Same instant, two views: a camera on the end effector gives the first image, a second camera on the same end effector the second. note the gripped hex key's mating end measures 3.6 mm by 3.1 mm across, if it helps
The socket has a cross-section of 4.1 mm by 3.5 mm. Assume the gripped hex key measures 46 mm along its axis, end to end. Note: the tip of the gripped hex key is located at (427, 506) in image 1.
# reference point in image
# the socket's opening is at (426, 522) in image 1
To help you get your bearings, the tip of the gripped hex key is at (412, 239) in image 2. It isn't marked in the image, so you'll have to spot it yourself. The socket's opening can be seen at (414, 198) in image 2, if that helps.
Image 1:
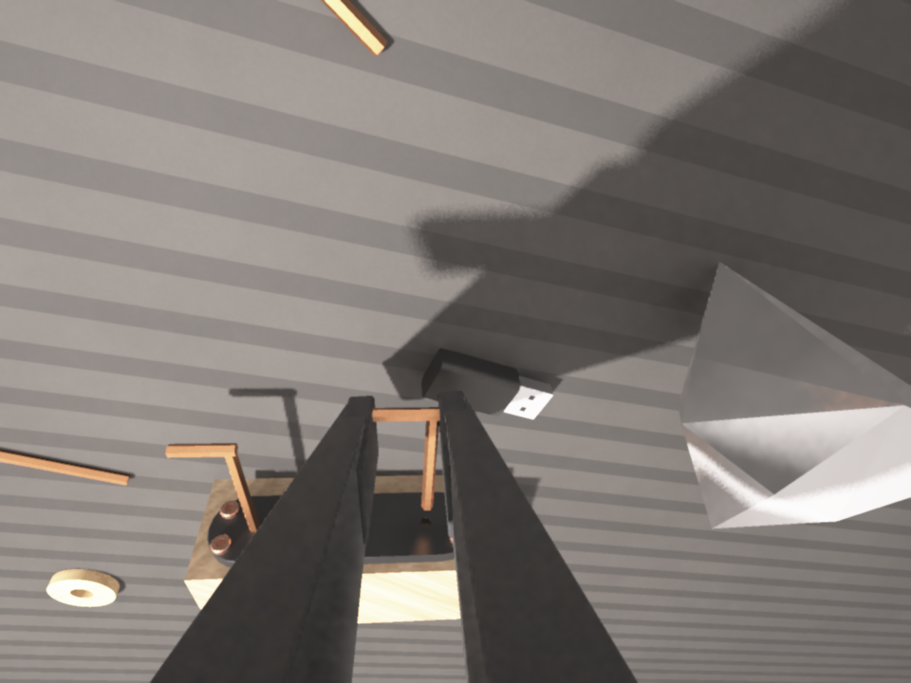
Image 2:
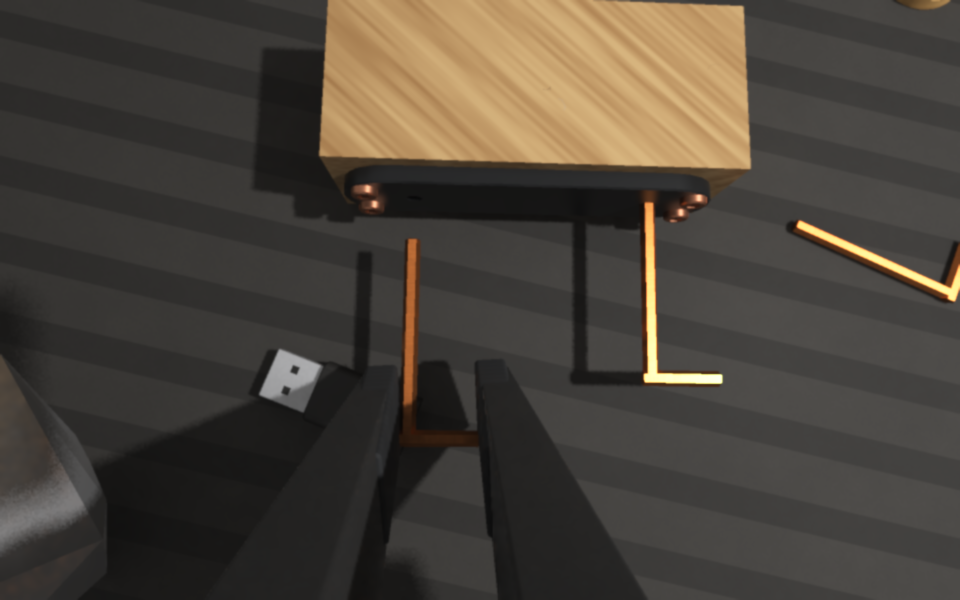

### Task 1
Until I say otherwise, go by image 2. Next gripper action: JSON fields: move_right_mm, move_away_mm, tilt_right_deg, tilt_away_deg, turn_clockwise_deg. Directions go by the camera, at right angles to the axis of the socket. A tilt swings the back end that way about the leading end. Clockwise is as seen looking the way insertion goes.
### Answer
{"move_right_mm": 0.0, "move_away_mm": 0.0, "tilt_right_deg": 0, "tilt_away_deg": 0, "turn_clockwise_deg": 0}
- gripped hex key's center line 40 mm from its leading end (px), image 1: (432, 424)
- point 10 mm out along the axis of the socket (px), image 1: (427, 505)
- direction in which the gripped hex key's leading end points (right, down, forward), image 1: [-0.06, 0.75, 0.66]
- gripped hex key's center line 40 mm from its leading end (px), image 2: (407, 418)
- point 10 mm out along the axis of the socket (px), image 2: (412, 240)
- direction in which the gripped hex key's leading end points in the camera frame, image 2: [0.01, -0.99, 0.15]
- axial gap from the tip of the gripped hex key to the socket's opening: 10 mm
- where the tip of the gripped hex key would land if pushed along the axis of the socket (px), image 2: (414, 198)
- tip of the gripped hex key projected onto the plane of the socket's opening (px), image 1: (425, 522)
